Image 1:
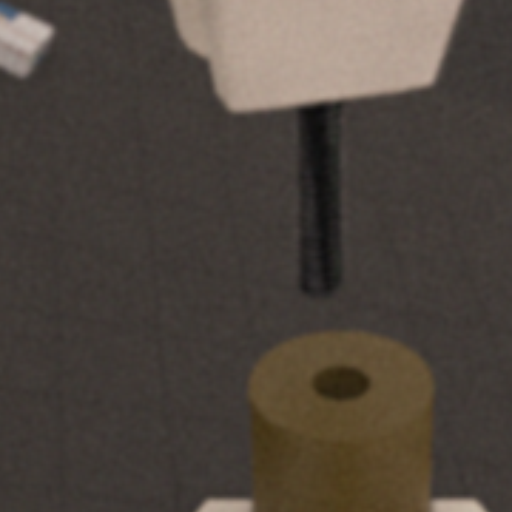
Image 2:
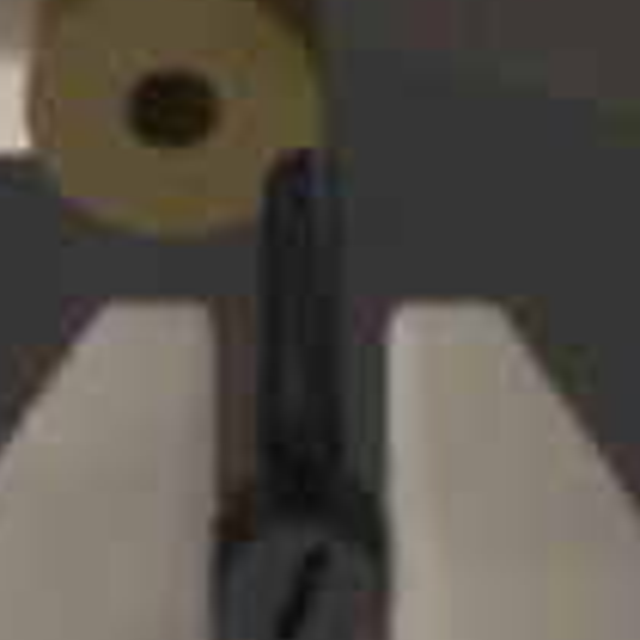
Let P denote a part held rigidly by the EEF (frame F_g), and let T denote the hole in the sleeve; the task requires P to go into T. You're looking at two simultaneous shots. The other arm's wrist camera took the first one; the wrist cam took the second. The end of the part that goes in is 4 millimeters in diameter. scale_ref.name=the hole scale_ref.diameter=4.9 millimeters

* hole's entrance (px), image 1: (341, 382)
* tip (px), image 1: (320, 287)
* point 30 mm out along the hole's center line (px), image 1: (341, 43)
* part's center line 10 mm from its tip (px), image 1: (319, 183)
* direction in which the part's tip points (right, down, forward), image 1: [0.00, 0.89, 0.45]
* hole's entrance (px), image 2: (172, 110)
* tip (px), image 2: (301, 179)
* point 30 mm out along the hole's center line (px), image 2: (142, 532)
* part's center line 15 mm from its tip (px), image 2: (301, 382)
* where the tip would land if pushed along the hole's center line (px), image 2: (301, 116)
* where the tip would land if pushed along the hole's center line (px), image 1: (320, 339)

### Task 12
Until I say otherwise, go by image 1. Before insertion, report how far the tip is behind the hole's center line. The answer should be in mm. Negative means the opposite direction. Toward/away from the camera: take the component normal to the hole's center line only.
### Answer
6.4

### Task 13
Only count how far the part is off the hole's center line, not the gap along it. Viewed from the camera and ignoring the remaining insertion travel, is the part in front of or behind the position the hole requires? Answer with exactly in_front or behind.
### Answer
behind

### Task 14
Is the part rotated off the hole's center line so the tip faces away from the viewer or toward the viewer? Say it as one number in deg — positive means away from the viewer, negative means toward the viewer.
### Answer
0

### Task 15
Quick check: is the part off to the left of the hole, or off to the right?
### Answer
It's off to the left.

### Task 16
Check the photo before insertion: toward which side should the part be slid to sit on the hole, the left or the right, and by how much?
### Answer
The right, 1.7 mm
